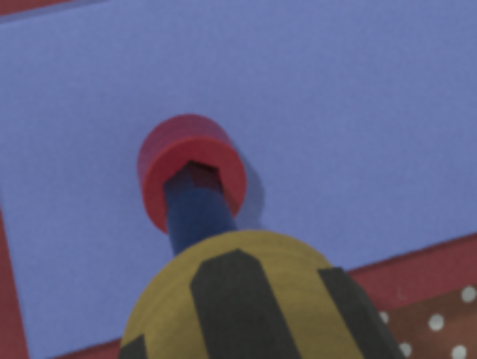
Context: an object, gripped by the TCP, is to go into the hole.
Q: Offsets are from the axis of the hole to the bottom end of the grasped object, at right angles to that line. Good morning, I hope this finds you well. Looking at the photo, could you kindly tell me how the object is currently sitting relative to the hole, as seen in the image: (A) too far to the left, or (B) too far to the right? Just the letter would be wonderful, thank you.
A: A
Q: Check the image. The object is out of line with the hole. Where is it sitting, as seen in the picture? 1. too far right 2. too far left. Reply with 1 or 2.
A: 2
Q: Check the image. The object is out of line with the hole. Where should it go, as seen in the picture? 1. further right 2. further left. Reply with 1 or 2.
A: 1
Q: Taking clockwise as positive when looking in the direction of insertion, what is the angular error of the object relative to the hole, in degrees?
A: 3°
